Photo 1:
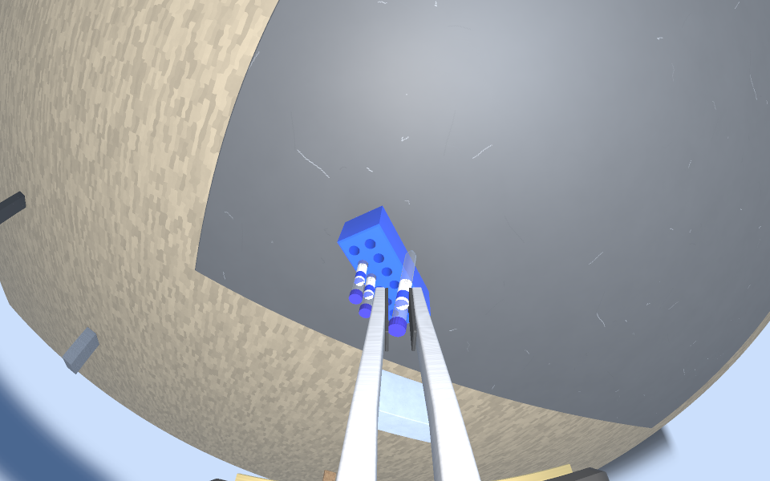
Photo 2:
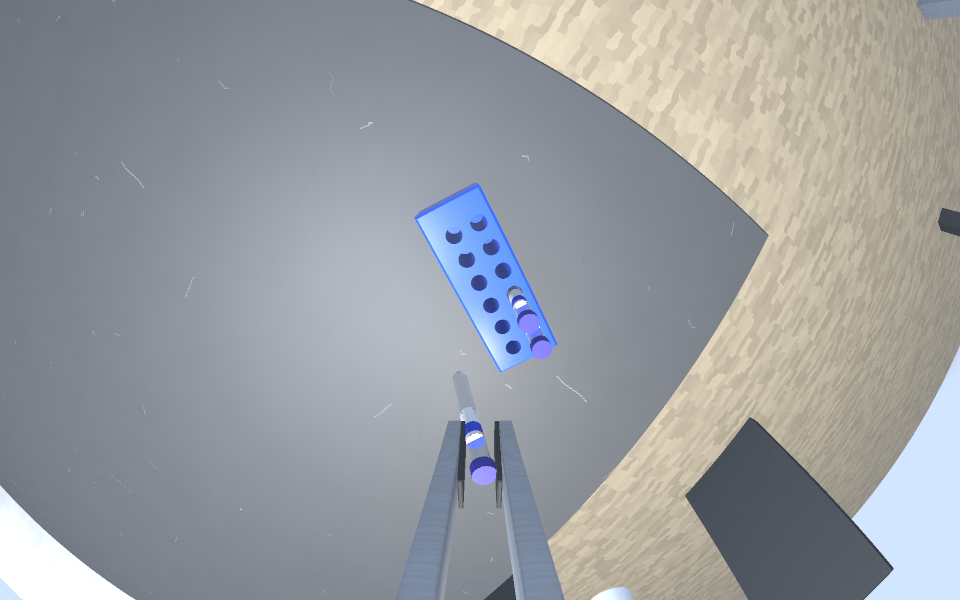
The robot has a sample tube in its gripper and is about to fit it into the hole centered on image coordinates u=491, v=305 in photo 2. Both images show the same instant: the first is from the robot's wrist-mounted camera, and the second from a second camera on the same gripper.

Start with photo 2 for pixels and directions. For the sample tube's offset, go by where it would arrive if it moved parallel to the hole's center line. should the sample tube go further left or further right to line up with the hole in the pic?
further right
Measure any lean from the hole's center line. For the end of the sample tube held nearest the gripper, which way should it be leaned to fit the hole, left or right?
left
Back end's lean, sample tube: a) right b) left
a
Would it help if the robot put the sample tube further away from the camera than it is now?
No
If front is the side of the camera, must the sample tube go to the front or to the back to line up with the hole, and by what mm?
To the front, 30.6 mm.
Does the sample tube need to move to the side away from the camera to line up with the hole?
No
